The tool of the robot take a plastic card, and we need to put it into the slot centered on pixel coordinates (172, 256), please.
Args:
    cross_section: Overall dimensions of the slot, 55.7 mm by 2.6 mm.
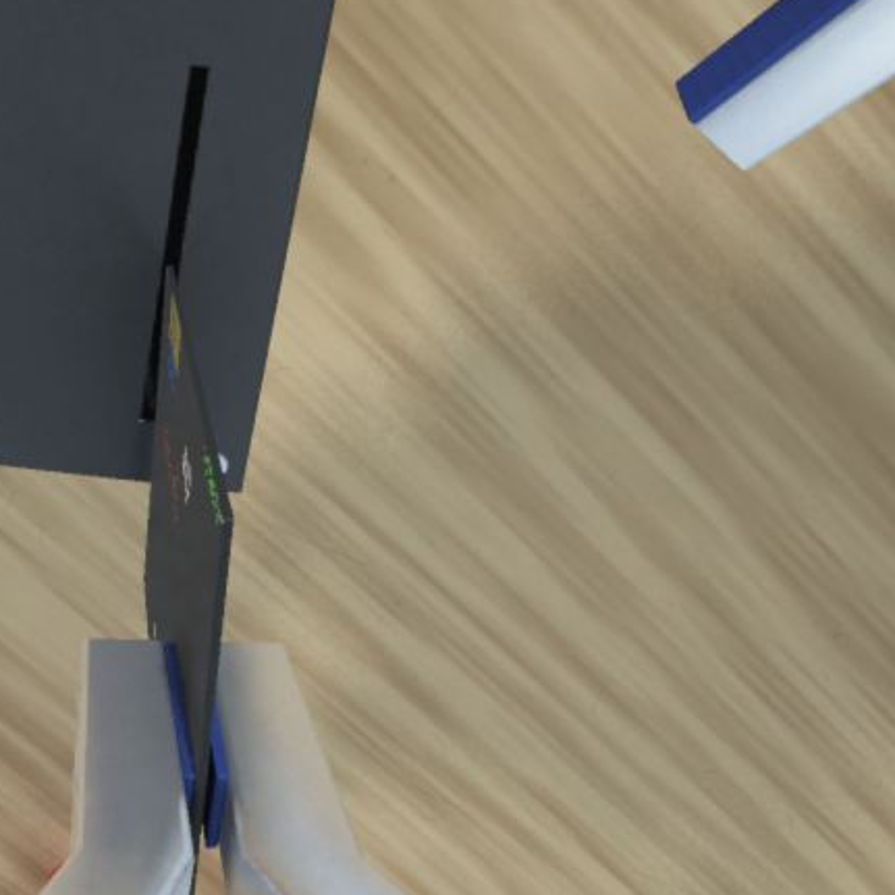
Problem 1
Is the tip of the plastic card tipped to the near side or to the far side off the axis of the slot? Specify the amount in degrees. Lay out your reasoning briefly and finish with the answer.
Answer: If it were straight, the plastic card would be seen about 26° from end-on
It's seen about 22° from end-on
Its back end leans 26 - 22 = 4° to the near side, so its tip points to the far side
Answer: 4° to the far side

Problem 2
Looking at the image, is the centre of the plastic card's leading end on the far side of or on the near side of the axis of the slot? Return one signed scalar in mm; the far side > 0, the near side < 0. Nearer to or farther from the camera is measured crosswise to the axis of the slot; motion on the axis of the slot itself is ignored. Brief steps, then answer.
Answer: Tip at x=157, y=430, slot at x=172, y=256
Gap along the axis ≈ 2.1 mm
Pushed straight in, it lands at x=157, y=424
Its miss has a component of 167.0 px to the far side
Scale that way ≈ 5.93 px/mm
Offset = 167.0 / 5.93 = 28.2 mm
Answer: 28.2

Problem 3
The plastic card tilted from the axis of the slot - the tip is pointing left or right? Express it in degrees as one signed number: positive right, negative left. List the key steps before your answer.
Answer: Tip at x=157, y=430
50 mm back along its center line: x=177, y=585
If it were straight, that would be at x=161, y=610
The difference has a component of 16.9 px right
At about 8.25 px/mm, that's 16.9 / 8.25 = 2.0 mm
Its back end leans asin(2.0 / 50) = 2° that way, so its tip points left
Answer: -2

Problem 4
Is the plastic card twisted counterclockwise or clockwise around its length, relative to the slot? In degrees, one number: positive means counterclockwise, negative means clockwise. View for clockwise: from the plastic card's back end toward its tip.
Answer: 4

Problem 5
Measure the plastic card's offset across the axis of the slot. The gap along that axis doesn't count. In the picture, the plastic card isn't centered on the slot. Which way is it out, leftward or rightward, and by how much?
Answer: Leftward, 3.5 mm

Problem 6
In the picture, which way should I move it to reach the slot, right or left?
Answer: right
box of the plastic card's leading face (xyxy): [144, 274, 171, 571]
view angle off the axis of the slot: 18°
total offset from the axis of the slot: 28.4 mm
